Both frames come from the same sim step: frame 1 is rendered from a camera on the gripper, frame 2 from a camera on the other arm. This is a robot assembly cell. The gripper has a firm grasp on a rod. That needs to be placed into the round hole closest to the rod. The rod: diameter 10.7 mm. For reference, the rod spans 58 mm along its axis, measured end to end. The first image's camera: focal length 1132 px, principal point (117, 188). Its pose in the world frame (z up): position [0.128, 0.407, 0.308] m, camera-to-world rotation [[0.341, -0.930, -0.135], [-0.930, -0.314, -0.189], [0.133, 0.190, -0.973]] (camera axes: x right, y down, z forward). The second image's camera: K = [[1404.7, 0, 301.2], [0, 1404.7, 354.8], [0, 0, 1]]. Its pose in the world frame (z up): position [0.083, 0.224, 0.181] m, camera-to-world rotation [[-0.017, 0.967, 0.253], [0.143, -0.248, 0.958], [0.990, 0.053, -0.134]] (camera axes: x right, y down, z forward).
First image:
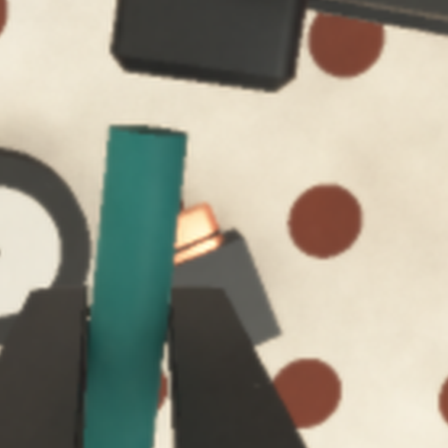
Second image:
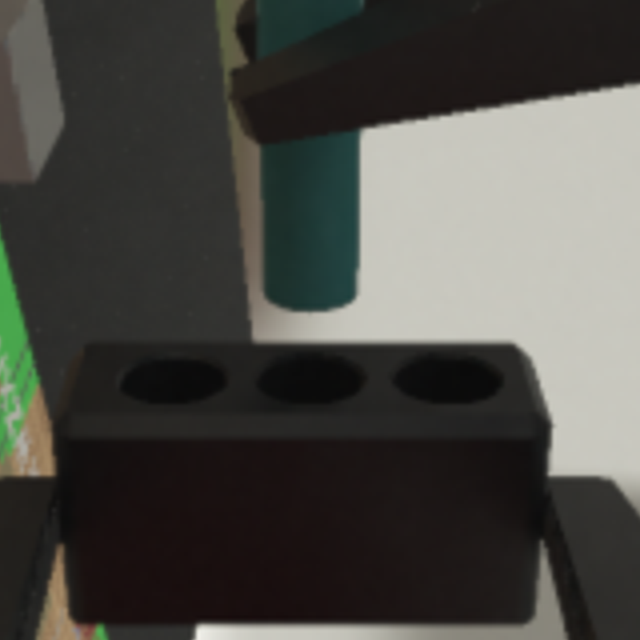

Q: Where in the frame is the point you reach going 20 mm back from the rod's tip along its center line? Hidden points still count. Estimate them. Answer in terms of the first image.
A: (133, 274)
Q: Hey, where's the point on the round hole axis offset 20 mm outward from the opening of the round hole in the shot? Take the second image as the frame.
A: (310, 209)
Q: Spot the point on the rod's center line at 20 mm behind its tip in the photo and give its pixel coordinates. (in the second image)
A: (310, 120)
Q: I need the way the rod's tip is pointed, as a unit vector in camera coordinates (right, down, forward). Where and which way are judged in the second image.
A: [0.01, 0.87, 0.48]
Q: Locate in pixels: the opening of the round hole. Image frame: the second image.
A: (310, 377)
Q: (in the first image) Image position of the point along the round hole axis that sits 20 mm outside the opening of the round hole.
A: (169, 217)
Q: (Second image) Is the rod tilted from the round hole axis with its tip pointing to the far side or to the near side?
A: Far side
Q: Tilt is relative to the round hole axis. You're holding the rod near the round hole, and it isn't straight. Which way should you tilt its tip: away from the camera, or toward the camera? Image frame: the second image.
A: toward
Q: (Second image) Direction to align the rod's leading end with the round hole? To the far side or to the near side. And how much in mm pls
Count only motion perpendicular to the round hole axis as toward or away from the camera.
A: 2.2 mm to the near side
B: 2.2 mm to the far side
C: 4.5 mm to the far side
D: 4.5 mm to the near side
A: D
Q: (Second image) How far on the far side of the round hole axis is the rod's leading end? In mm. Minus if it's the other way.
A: 4.5
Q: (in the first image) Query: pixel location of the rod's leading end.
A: (148, 130)
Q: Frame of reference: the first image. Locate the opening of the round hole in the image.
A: (191, 71)
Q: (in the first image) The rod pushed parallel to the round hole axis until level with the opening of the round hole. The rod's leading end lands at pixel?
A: (157, 66)
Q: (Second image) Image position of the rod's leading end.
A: (310, 291)
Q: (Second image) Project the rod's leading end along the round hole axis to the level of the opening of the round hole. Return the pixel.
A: (310, 359)
